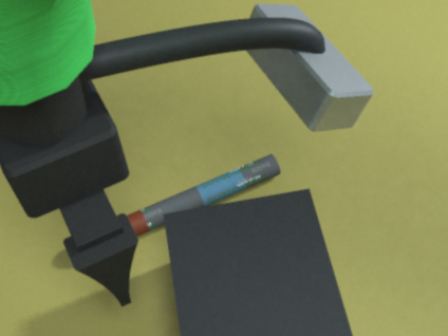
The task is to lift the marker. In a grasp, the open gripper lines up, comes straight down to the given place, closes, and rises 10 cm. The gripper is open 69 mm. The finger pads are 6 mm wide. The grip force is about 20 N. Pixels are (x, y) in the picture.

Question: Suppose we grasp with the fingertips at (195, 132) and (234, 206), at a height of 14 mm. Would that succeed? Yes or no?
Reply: No
